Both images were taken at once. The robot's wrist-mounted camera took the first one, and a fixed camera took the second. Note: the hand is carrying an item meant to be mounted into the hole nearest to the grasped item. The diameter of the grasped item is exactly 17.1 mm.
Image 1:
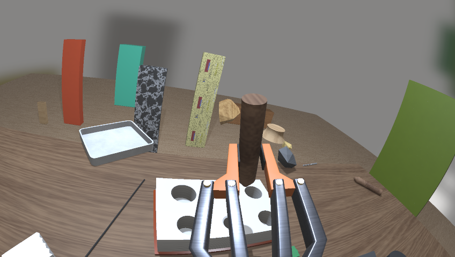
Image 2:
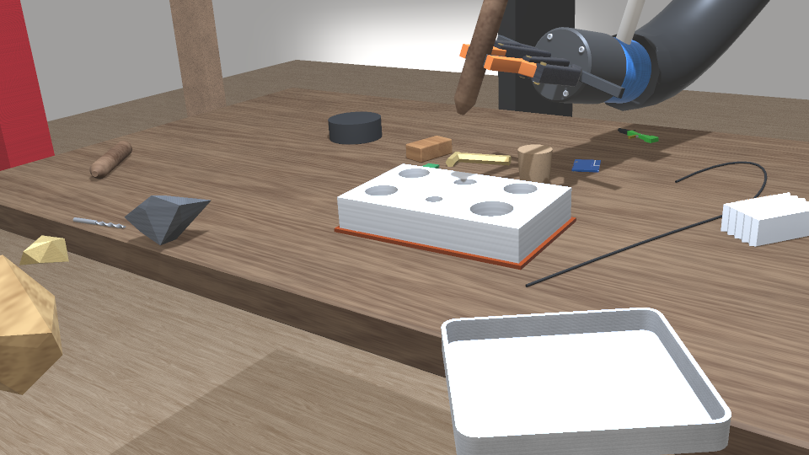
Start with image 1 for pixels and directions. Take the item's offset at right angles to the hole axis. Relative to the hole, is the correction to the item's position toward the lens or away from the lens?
Toward the lens
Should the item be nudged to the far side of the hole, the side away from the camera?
No
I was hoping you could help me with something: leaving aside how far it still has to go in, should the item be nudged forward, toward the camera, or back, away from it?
forward
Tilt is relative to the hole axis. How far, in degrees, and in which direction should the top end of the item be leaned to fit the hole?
8° to the right
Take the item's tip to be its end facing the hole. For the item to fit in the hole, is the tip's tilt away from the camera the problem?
Yes
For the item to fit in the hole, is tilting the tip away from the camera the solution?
No
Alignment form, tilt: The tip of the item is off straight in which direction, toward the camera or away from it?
The tip is off straight by 16° away from the camera.
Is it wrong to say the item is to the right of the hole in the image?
Yes
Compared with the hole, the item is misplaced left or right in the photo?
Left
